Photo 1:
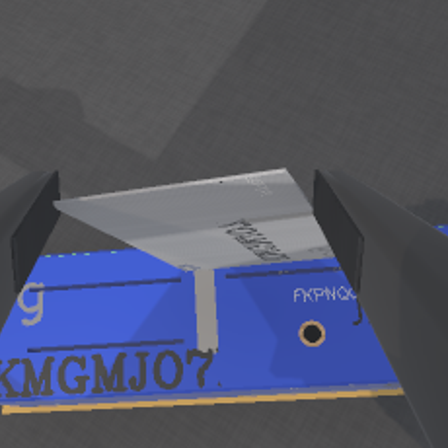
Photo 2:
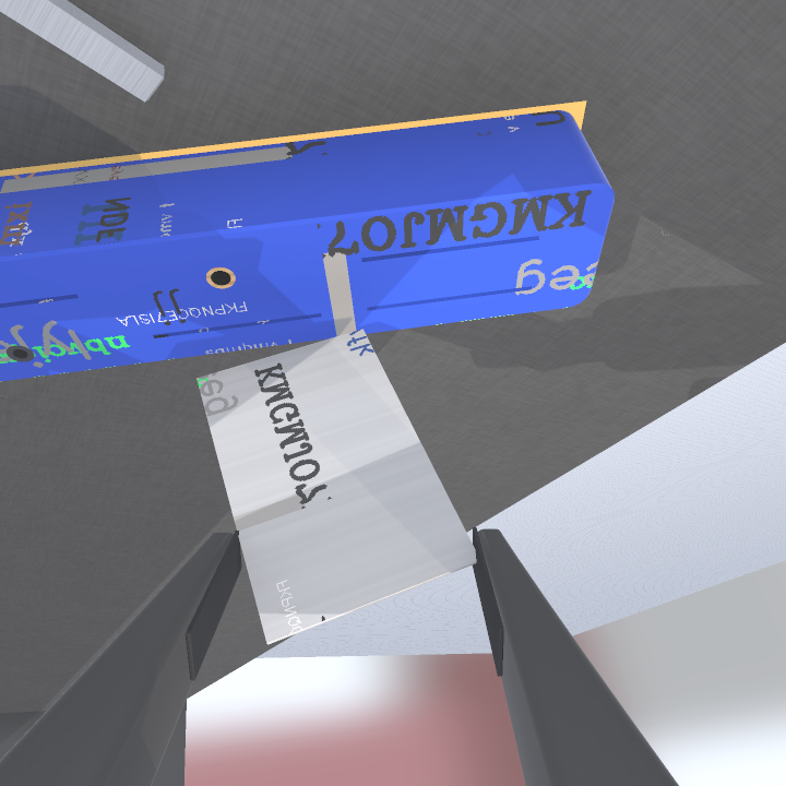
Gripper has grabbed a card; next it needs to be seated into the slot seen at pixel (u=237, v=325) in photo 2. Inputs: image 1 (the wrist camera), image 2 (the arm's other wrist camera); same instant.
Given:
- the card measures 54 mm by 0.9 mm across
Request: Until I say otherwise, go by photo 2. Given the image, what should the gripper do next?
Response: Tilt the card's back end 13 deg to the left and 4 deg further from the camera, pivoting on its leading end. Shift the card 13.8 mm to the left and 2.3 mm further from the camera. Then guide it straight in.
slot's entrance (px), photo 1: (305, 271)
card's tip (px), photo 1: (263, 262)
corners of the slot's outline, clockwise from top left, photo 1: (226, 274), (385, 263), (386, 267), (227, 278)
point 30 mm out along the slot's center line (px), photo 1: (309, 248)
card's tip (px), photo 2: (282, 353)
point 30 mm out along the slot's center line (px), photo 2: (236, 399)
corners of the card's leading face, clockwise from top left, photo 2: (200, 376), (358, 329), (358, 331), (201, 378)
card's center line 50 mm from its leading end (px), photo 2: (331, 480)
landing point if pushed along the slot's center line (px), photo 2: (280, 321)
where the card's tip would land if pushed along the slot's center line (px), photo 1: (263, 272)
